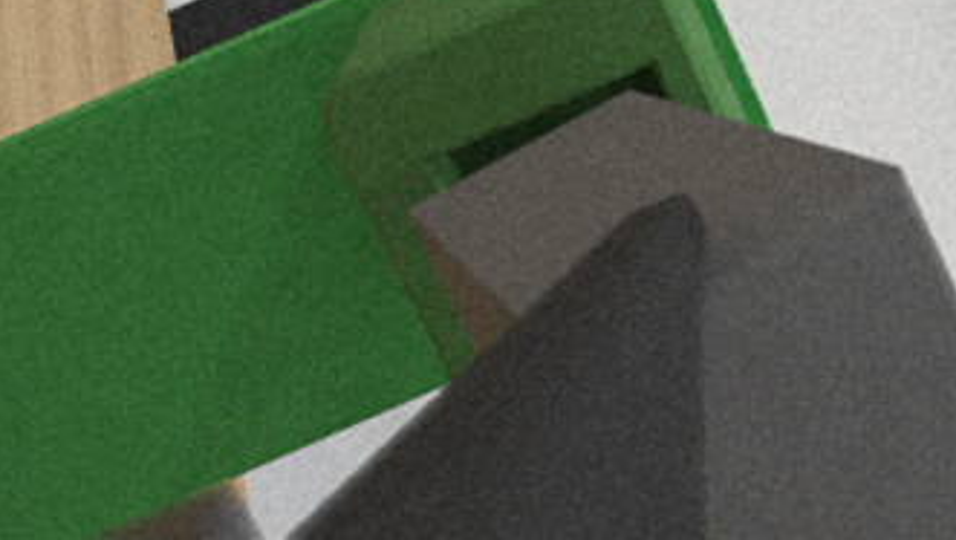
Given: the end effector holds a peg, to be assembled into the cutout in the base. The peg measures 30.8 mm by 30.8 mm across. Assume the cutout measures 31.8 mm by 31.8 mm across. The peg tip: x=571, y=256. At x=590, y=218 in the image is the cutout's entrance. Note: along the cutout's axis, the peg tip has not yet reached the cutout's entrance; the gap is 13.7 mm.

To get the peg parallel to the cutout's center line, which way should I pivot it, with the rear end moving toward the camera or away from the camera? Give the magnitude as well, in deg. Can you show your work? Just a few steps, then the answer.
Tip at x=571, y=256
50 mm back along its center line: x=697, y=345
If it were straight, that would be at x=556, y=473
The difference has a component of 115.5 px toward the camera
At about 9.62 px/mm, that's 115.5 / 9.62 = 12.0 mm
Its rear end leans asin(12.0 / 50) = 14° that way, so its tip points away from the camera
Answer: away, 14°
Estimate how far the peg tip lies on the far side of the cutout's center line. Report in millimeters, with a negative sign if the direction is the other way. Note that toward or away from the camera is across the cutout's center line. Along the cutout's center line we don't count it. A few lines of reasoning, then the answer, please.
Tip at x=571, y=256, cutout at x=590, y=218
Gap along the axis ≈ 13.7 mm
Pushed straight in, it lands at x=574, y=214
Its miss has a component of 3.5 px toward the camera
Scale that way ≈ 7.1 px/mm
Offset = 3.5 / 7.1 = 0.5 mm
Answer: -0.5
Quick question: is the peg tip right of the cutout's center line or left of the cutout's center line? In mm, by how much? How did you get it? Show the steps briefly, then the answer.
Tip at x=571, y=256, cutout at x=590, y=218
Gap along the axis ≈ 13.7 mm
Pushed straight in, it lands at x=574, y=214
Its miss has a component of 16.5 px left
Scale that way ≈ 7.52 px/mm
Offset = 16.5 / 7.52 = 2.2 mm
Answer: left, 2.2 mm
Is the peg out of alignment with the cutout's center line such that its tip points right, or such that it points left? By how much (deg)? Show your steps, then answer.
Tip at x=571, y=256
50 mm back along its center line: x=697, y=345
If it were straight, that would be at x=556, y=473
The difference has a component of 134.0 px right
At about 10.38 px/mm, that's 134.0 / 10.38 = 12.9 mm
Its rear end leans asin(12.9 / 50) = 15° that way, so its tip points left
Answer: left, 15°
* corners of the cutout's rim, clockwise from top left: x=430, y=162, x=651, y=66, x=746, y=271, x=530, y=365
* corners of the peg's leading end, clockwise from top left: x=418, y=212, x=621, y=102, x=714, y=298, x=518, y=416
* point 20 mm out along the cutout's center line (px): x=587, y=282
